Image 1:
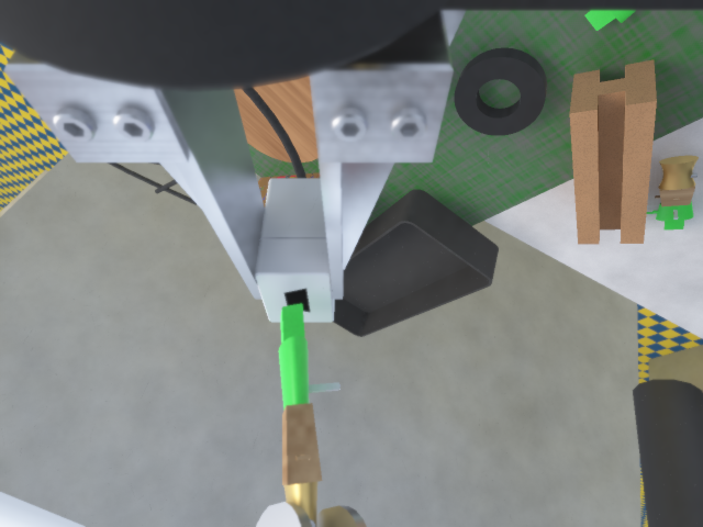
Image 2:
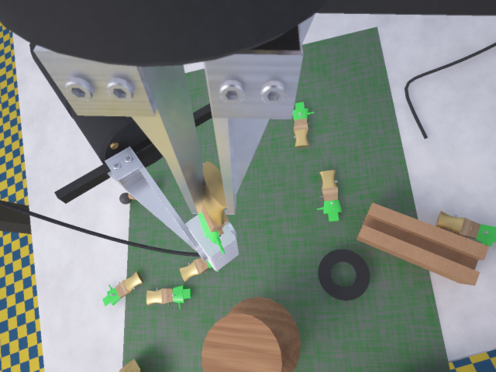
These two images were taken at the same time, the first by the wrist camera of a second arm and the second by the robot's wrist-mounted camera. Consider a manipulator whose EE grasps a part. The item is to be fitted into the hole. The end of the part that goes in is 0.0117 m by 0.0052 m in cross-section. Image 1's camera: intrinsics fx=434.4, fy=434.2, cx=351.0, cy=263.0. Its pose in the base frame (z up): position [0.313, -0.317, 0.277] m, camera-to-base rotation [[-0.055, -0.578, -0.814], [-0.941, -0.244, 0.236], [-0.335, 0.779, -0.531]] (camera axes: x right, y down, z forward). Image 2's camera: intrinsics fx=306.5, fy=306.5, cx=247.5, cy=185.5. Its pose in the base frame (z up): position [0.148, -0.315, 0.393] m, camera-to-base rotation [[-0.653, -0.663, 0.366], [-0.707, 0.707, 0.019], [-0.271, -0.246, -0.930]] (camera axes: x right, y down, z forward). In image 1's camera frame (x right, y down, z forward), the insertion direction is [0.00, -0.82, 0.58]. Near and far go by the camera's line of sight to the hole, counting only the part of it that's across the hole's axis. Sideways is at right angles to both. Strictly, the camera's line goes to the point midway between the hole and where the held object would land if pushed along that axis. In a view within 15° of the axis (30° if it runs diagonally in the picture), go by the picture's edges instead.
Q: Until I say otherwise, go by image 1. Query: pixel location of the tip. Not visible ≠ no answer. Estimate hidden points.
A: (290, 311)

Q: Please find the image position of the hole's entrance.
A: (297, 300)

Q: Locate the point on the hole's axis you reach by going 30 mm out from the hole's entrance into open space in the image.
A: (288, 411)

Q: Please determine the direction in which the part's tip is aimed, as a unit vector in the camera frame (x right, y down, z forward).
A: [-0.11, -0.90, 0.43]

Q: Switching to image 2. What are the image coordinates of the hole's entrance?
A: (210, 230)

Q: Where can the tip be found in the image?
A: (207, 230)

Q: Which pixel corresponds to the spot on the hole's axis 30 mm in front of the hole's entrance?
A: (202, 210)

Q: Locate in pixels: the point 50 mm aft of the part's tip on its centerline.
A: (213, 197)

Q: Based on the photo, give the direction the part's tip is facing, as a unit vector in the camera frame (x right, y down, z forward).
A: [-0.17, 0.40, 0.90]

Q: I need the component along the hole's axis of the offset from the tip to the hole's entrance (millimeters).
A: 3.3 mm

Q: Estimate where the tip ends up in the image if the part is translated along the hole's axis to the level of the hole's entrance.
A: (208, 232)

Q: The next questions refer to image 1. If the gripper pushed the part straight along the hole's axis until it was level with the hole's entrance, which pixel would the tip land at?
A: (291, 300)

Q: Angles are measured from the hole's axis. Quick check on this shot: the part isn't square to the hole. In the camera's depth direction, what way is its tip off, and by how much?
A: Toward the camera, 8°

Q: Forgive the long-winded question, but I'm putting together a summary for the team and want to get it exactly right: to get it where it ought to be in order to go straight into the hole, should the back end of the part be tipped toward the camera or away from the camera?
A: Toward

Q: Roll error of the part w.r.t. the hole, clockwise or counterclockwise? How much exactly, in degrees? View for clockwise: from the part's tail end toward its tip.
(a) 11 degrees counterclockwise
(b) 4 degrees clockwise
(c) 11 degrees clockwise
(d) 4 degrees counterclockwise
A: c

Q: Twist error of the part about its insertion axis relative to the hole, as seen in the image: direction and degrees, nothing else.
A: clockwise 11°
